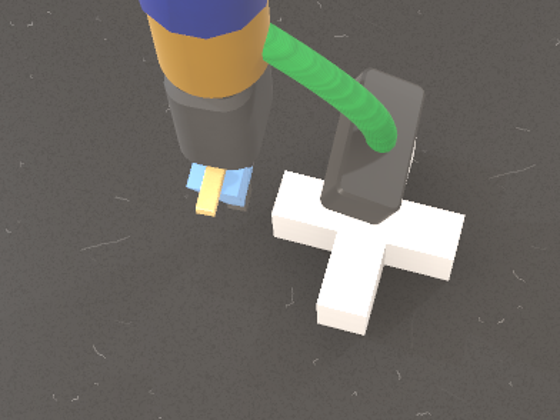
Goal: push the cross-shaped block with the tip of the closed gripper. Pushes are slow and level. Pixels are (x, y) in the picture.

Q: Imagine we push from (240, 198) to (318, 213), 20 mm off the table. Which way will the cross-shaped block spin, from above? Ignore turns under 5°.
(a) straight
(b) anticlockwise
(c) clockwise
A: a
